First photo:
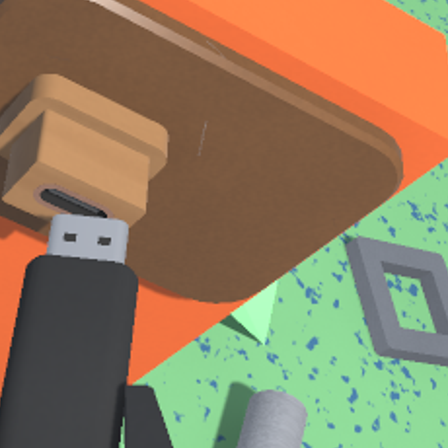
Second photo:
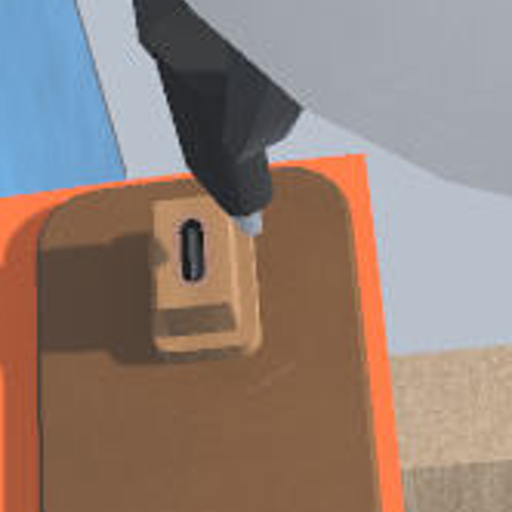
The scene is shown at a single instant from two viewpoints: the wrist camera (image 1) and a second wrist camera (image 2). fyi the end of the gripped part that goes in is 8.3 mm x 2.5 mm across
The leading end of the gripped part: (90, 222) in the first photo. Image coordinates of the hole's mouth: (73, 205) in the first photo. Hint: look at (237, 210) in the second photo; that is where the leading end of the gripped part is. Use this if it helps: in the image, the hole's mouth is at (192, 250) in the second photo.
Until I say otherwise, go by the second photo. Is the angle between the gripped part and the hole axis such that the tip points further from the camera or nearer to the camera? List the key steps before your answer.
Tip at (237, 210)
20 mm back along its center line: (212, 110)
If it were straight, that would be at (213, 116)
The difference has a component of 6.0 px further from the camera
At about 8.06 px/mm, that's 6.0 / 8.06 = 0.7 mm
Its rear end leans asin(0.7 / 20) = 2° that way, so its tip points nearer to the camera
So: Nearer
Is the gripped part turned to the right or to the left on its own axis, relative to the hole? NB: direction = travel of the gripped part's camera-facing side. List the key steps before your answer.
Across its tip, its midline runs from (228, 216) to (246, 205)
Matched to the hole, that would run from (226, 212) to (248, 209)
So it's rolled about 31° to the right
So: Right
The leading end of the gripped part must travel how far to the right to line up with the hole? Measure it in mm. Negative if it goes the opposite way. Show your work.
Tip at (237, 210), hole at (192, 250)
Gap along the axis ≈ 6.7 mm
Pushed straight in, it lands at (244, 238)
Its miss has a component of 53.9 px to the right
Scale that way ≈ 8.47 px/mm
Offset = 53.9 / 8.47 = 6.4 mm
So: -6.4
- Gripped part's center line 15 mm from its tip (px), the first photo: (72, 339)
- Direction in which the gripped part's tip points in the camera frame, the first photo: [0.14, -0.73, 0.67]
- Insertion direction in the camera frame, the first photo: [0.11, -0.74, 0.66]
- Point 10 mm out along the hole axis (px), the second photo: (178, 209)
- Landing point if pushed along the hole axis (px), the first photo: (96, 174)
